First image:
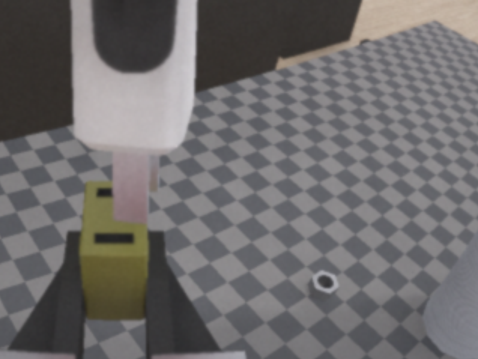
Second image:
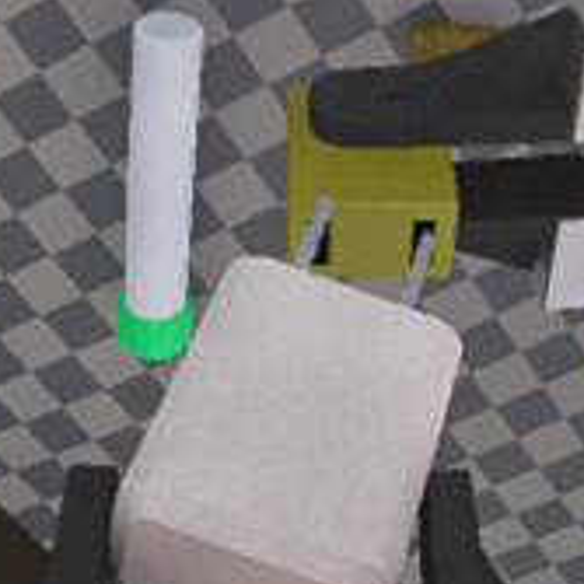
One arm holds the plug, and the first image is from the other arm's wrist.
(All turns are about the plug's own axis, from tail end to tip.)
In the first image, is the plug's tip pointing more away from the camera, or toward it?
away
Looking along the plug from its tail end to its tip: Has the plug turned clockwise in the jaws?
yes
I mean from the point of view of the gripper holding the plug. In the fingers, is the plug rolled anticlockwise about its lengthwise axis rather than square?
no
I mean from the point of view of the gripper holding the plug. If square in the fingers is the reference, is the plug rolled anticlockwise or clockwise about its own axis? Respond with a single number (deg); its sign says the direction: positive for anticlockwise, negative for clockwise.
-12.0
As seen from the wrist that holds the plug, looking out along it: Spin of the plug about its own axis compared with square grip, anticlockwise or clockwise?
clockwise
